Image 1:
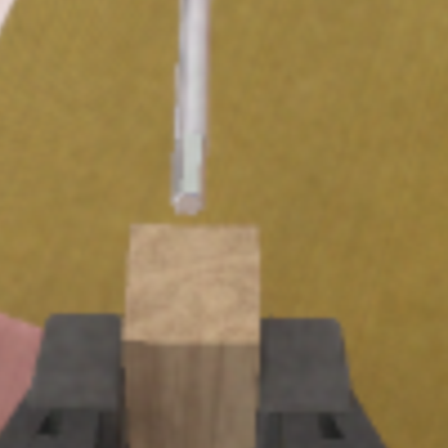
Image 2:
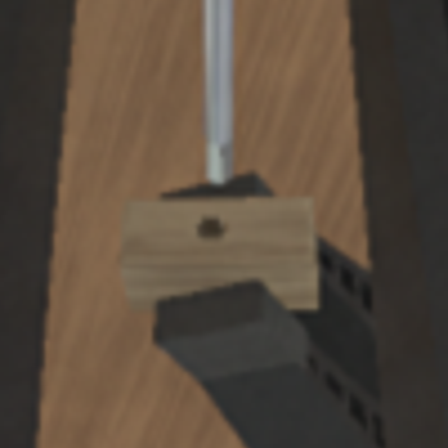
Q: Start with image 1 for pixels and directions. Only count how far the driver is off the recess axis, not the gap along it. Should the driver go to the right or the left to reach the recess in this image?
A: The right
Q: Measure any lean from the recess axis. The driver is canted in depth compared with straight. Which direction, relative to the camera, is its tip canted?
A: Away from the camera
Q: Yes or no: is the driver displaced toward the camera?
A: Yes
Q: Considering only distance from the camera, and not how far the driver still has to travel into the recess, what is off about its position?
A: It is too close to the camera
